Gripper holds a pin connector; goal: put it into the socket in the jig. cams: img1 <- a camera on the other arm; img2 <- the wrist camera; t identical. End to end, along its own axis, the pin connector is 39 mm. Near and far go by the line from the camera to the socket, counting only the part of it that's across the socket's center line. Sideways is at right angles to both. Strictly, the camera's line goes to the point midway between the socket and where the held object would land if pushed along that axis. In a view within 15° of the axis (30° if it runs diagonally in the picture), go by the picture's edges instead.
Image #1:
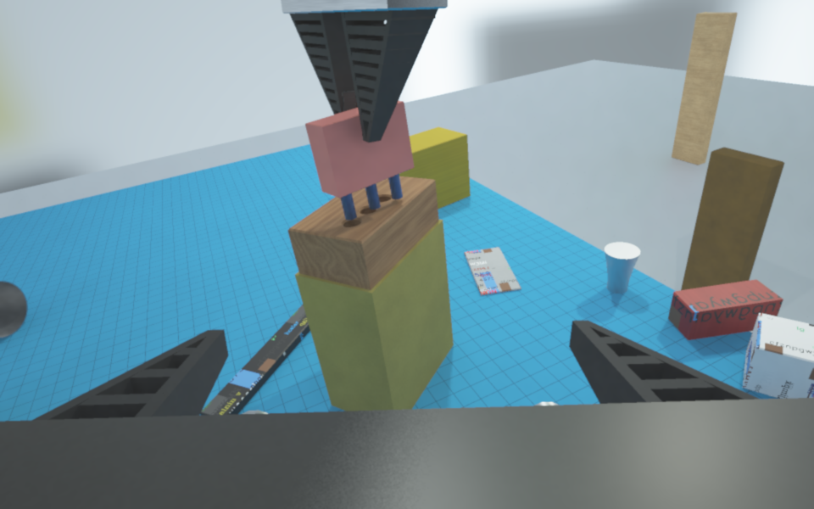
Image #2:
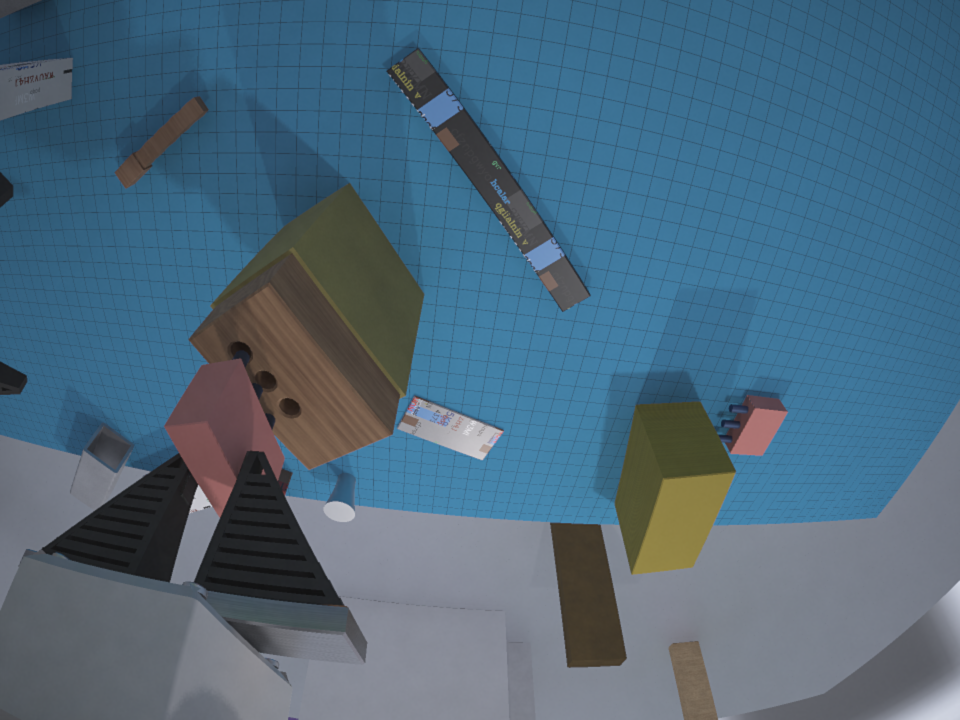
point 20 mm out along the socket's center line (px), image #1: [360, 164]

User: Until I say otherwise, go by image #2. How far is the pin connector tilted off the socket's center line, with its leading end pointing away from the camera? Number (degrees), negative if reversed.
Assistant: 3

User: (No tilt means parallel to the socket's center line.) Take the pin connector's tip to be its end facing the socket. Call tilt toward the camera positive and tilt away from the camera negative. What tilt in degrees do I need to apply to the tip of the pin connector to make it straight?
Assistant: +3°
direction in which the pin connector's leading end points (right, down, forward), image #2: [-0.06, -0.56, 0.83]

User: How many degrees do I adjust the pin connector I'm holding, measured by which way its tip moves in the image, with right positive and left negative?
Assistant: 2°

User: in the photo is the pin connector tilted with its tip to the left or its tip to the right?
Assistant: left
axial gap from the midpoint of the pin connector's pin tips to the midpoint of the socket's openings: 1.5 mm
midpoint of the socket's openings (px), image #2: [264, 381]
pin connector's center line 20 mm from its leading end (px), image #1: [365, 161]
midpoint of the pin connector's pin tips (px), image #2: [255, 389]
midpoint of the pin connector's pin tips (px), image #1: [375, 207]

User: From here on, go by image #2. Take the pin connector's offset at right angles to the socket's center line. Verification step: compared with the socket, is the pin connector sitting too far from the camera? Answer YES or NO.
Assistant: YES
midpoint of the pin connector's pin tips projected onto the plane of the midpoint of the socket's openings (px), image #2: [257, 386]

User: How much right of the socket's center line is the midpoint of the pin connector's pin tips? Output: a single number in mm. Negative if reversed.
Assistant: -1.3

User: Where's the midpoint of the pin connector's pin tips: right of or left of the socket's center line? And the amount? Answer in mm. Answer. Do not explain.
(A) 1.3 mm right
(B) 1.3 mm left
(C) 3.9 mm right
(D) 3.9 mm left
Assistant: B
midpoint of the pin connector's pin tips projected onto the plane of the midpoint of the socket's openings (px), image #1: [375, 210]

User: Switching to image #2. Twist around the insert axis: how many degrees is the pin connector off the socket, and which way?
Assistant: 22°, clockwise
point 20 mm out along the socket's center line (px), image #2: [242, 423]
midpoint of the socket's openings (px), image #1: [367, 209]

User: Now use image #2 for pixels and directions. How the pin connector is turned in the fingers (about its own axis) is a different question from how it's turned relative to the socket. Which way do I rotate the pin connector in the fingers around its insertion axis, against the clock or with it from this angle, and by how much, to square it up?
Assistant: With the clock, 7°

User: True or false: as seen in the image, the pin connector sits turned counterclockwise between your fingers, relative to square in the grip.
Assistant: True
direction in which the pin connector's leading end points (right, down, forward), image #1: [0.16, 0.87, 0.46]

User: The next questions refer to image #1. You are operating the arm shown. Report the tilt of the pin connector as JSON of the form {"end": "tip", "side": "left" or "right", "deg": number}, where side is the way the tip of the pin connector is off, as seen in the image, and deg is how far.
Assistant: {"end": "tip", "side": "right", "deg": 2}

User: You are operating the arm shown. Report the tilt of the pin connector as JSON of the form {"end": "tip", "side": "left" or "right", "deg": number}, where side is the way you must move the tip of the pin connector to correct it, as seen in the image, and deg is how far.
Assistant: {"end": "tip", "side": "left", "deg": 2}
